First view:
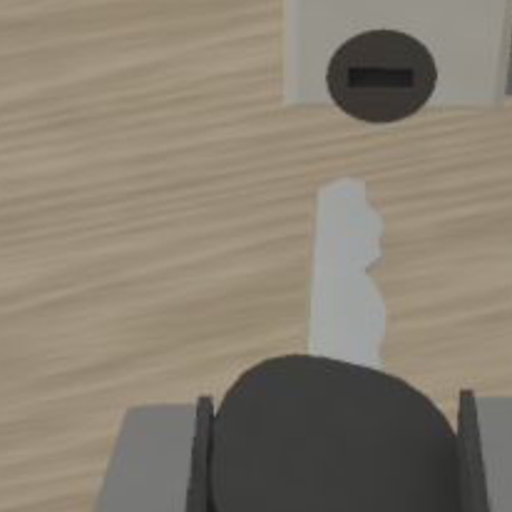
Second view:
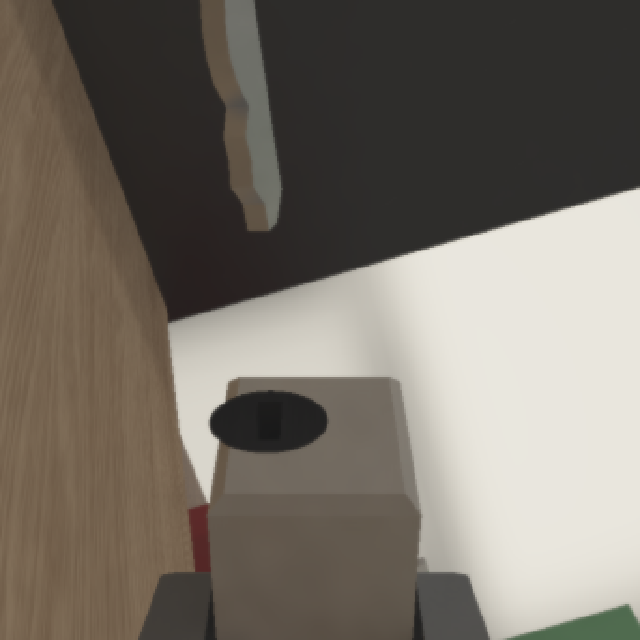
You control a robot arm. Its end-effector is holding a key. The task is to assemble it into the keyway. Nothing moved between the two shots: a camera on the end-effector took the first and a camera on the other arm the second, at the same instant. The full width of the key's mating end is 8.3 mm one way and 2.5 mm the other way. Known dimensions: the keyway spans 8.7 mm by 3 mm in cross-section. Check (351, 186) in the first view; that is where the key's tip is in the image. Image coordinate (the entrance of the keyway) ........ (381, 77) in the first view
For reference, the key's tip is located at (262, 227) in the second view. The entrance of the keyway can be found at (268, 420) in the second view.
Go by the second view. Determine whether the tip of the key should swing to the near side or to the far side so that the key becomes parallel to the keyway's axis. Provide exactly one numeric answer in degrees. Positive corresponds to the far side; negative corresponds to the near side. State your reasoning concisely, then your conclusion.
If it were straight, the key would be seen about 70° from end-on
It's seen about 74° from end-on
Its back end leans 74 - 70 = 4° to the far side, so its tip points to the near side
Answer: 4

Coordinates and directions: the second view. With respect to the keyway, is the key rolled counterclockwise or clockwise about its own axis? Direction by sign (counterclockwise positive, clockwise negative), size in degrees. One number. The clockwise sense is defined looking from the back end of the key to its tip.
-18

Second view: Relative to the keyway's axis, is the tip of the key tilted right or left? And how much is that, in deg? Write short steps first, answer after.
Tip at (262, 227)
20 mm back along its center line: (230, 31)
If it were straight, that would be at (256, 30)
The difference has a component of 25.4 px left
At about 10.09 px/mm, that's 25.4 / 10.09 = 2.5 mm
Its back end leans asin(2.5 / 20) = 7° that way, so its tip points right
Answer: right, 7 degrees

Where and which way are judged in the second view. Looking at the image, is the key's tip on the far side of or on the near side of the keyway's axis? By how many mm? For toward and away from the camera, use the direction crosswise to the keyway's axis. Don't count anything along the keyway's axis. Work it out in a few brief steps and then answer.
The second view: tip at (262, 227), keyway at (268, 420)
The first view: tip at (351, 186), keyway at (381, 77)
Let g be the gap along the axis, d the offset away from the second view's camera, and s the offset to the right in the second view
s ≈ 0.0 mm
In the second view it looks 21.3 mm out along the axis: 0.85 g + 0.52 d = 21.3
In the first view it looks -4.4 mm across the axis (right is positive): -1.0 d + 0.05 s = -4.4
Solving: g = 22.4 mm, d = 4.4 mm
Answer: far side, 4.4 mm

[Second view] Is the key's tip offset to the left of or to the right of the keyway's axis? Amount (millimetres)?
0.0 mm

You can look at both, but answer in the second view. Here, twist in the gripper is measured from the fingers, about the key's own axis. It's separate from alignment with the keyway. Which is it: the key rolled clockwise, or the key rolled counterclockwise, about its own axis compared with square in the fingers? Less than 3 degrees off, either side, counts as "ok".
clockwise
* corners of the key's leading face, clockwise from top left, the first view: (344, 176), (364, 182), (357, 196), (337, 191)
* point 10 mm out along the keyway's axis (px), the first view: (384, 123)
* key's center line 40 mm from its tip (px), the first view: (337, 494)
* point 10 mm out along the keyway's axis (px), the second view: (266, 345)
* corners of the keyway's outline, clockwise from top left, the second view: (258, 402), (282, 402), (279, 440), (254, 440)
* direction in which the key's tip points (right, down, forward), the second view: [0.13, 0.86, 0.50]
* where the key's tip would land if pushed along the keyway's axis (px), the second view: (267, 401)
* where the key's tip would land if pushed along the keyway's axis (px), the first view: (346, 79)

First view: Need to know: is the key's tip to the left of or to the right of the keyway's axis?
left
